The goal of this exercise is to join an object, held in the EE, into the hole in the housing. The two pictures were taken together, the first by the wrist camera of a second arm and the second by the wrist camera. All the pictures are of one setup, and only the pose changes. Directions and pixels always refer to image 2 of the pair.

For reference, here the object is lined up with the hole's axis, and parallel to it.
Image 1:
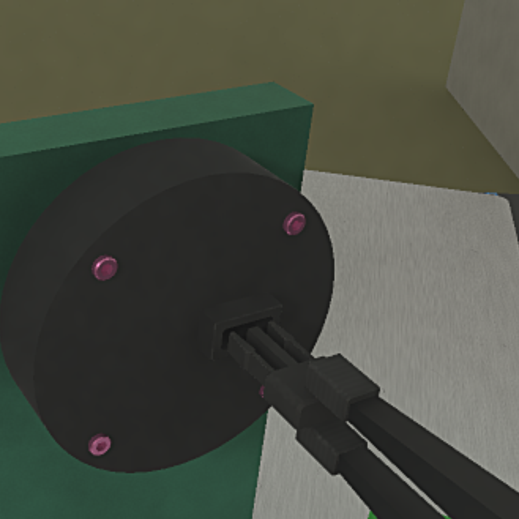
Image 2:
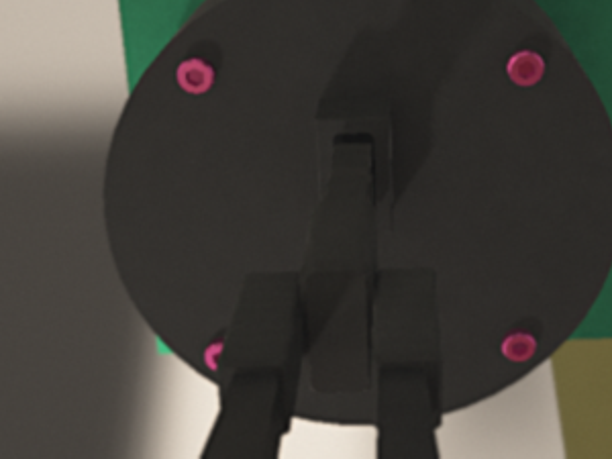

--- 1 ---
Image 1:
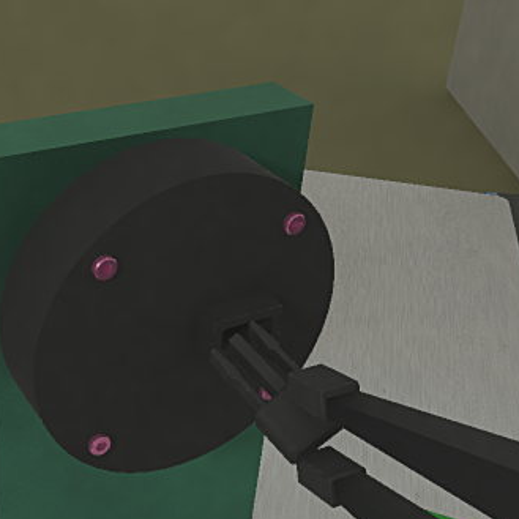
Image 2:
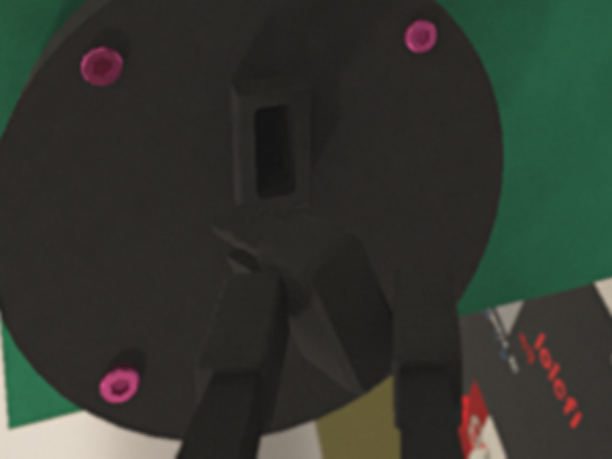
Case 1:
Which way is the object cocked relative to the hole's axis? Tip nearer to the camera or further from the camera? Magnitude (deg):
5° further

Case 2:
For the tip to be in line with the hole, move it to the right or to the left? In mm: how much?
11.0 mm right

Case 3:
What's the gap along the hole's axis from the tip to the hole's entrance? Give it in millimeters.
10.1 mm

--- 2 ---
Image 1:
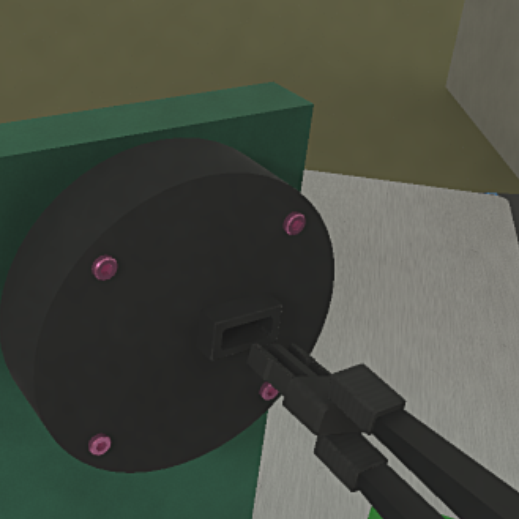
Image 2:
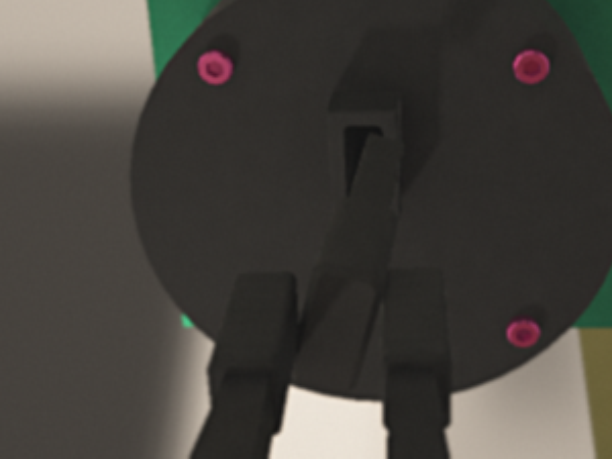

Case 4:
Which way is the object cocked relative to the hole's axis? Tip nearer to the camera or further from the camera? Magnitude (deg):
3° nearer

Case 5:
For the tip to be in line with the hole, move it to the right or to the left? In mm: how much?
2.6 mm left

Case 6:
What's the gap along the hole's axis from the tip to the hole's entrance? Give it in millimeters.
7.5 mm
